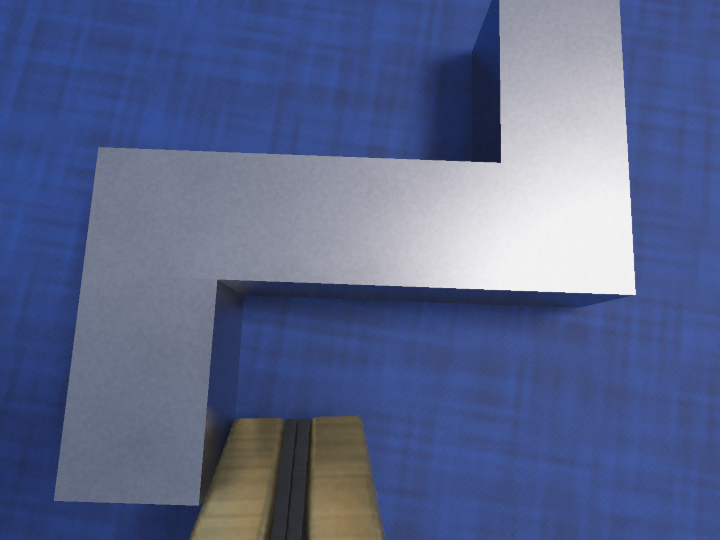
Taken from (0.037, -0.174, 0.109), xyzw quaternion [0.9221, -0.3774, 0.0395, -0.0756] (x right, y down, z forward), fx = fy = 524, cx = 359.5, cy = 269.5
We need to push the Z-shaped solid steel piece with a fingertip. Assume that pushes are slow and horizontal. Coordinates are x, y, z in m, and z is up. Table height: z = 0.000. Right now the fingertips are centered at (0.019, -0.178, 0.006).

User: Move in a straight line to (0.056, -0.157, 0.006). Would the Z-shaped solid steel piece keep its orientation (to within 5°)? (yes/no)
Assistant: yes
